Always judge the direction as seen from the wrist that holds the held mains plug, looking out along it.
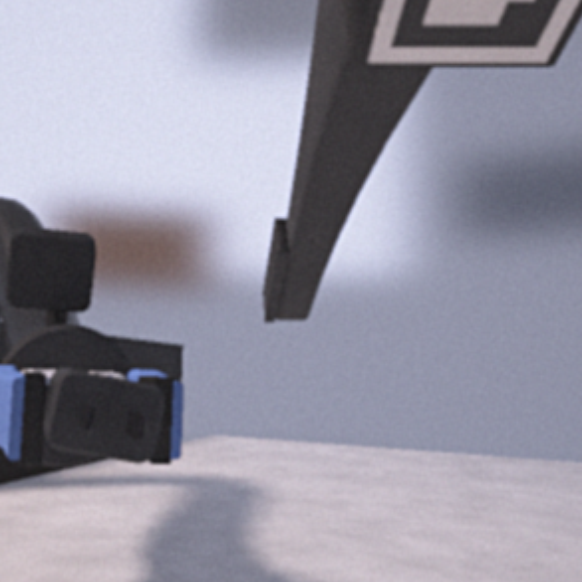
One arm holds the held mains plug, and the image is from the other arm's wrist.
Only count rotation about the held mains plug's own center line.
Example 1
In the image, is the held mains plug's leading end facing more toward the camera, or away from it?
toward
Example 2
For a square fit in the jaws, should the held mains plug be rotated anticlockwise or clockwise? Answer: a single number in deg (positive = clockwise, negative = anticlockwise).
10
